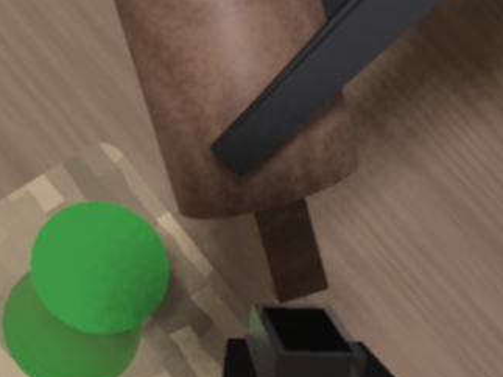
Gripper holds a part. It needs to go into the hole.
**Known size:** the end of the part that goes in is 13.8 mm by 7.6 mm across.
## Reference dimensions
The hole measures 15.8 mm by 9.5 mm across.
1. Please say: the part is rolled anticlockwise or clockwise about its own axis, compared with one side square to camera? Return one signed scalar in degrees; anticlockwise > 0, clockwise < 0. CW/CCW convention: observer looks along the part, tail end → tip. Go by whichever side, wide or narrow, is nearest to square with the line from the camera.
8
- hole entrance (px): (305, 328)
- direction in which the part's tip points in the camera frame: [0.31, 0.91, 0.27]
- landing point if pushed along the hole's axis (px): (291, 303)
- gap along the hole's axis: 3.1 mm
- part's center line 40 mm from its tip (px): (223, 27)

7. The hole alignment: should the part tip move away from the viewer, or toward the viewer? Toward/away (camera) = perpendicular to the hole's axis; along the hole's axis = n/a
toward
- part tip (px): (294, 284)
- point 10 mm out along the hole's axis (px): (314, 263)
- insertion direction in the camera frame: [-0.04, 0.93, 0.37]
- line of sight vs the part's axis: 71°
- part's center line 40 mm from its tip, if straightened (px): (328, 13)
